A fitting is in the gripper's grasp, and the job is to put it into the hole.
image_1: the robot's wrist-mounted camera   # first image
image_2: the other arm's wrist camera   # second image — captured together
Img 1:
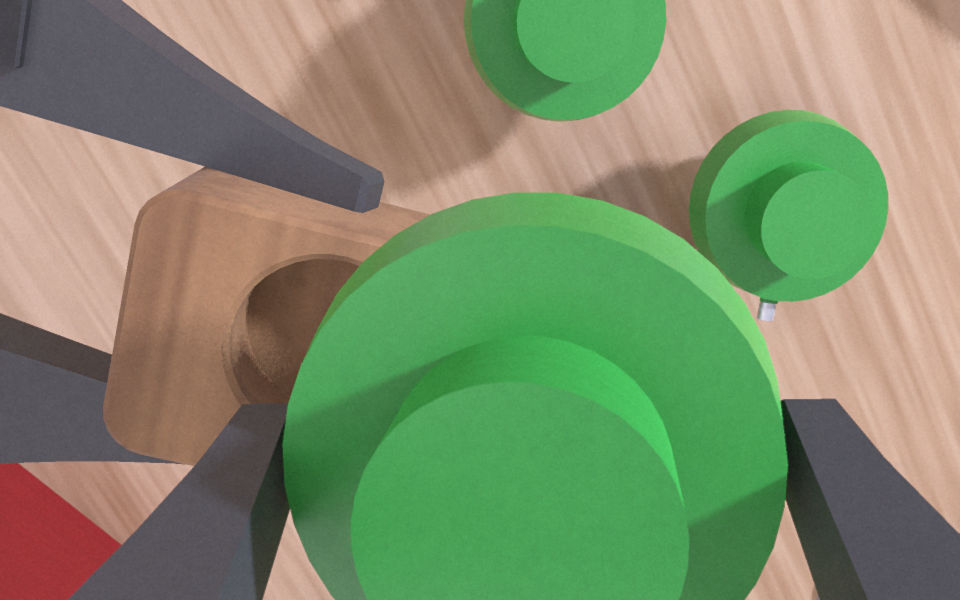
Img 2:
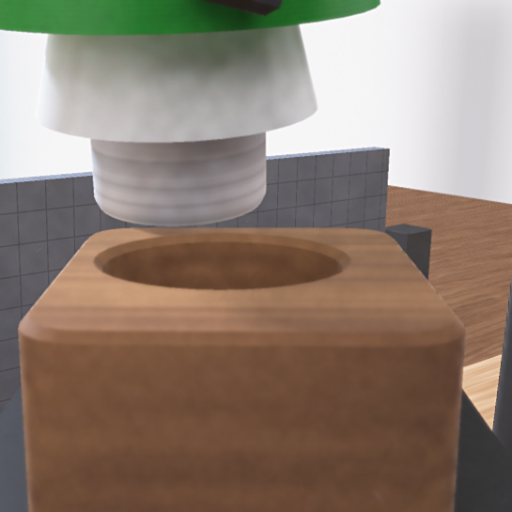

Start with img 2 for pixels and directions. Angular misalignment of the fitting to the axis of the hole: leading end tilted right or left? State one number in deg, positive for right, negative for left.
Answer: 1

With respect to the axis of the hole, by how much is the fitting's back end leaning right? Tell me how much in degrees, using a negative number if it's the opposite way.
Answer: -1

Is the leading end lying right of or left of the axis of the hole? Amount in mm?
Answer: 6 mm left

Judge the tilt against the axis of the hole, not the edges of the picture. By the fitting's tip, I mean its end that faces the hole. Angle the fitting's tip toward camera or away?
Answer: toward

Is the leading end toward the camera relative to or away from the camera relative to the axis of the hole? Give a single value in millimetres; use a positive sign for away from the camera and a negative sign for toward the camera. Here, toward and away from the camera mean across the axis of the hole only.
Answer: 32

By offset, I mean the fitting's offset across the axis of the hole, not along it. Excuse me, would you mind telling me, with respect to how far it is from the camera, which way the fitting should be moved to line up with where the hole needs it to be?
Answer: Nearer the camera

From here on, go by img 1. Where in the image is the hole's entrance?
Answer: (325, 354)

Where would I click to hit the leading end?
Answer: (545, 365)

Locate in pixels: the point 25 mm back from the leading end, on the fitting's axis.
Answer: (536, 422)

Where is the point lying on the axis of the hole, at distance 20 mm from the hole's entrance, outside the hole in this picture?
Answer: (306, 404)

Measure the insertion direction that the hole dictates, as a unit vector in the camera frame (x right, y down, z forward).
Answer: [-0.03, -0.27, 0.96]

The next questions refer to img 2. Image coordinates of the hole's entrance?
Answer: (221, 257)

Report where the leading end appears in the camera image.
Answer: (180, 199)

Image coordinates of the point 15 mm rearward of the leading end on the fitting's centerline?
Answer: (176, 102)

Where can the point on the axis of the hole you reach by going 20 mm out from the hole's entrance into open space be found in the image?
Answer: (221, 88)

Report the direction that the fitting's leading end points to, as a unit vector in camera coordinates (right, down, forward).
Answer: [0.03, 0.92, 0.39]

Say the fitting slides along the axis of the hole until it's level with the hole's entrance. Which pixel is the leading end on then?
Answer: (180, 212)

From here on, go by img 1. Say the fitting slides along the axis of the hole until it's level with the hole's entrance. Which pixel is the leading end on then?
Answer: (544, 360)

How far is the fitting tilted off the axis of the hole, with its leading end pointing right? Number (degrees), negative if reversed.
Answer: 8
